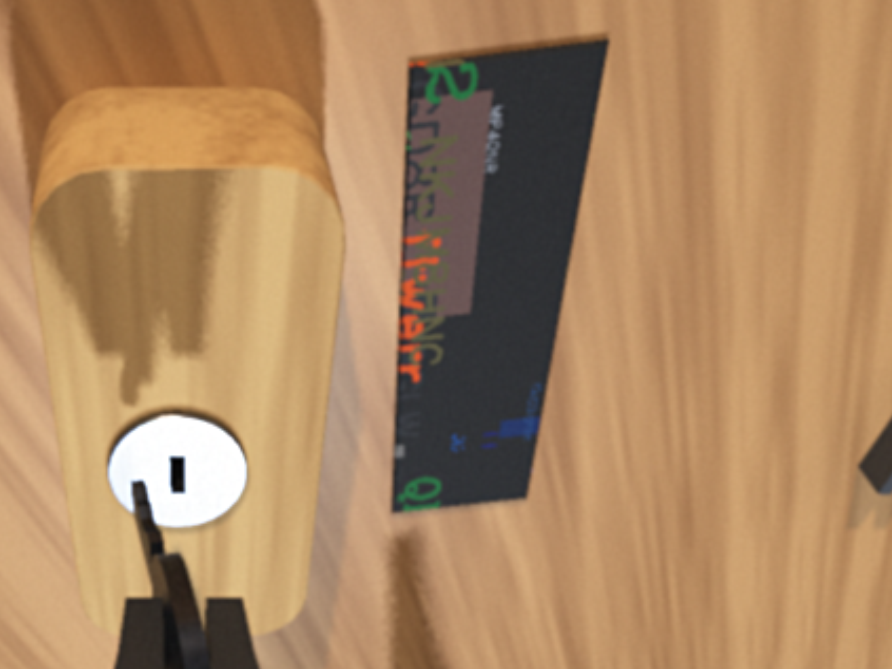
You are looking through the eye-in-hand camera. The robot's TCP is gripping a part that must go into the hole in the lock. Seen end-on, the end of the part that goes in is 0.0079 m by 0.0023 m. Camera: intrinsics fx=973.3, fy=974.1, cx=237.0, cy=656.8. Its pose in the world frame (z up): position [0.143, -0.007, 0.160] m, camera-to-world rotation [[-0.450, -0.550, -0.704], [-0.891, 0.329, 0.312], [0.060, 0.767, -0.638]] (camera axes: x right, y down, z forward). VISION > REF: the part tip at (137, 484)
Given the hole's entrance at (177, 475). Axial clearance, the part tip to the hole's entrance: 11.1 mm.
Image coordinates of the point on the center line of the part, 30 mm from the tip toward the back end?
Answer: (176, 634)
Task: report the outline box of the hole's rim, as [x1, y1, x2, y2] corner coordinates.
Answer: [167, 454, 187, 494]
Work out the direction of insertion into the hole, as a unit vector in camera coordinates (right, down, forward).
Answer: [-0.06, -0.77, 0.64]
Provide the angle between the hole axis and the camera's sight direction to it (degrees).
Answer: 39.6 degrees
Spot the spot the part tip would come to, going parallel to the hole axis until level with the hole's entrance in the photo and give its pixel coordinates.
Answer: (137, 441)
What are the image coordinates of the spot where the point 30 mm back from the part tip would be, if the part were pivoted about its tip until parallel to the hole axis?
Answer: (136, 626)
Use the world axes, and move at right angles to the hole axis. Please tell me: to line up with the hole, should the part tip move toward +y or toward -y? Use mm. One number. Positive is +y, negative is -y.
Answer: -2.2
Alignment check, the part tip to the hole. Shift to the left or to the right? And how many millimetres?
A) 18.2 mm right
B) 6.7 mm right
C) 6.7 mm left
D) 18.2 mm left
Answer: B
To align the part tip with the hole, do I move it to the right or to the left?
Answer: right
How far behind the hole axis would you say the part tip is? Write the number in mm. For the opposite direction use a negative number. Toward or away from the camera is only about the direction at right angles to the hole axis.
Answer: -7.2
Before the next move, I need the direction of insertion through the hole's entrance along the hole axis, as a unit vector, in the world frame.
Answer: [0.00, 0.00, -1.00]
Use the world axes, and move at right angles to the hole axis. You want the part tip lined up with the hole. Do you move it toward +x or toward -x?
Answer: -x
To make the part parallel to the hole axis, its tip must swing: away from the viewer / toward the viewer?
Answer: away
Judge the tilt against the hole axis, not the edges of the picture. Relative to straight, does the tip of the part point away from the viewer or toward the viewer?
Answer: toward
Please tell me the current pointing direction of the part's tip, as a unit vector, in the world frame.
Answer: [0.16, 0.12, -0.98]
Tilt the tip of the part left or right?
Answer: Right
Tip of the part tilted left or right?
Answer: Left
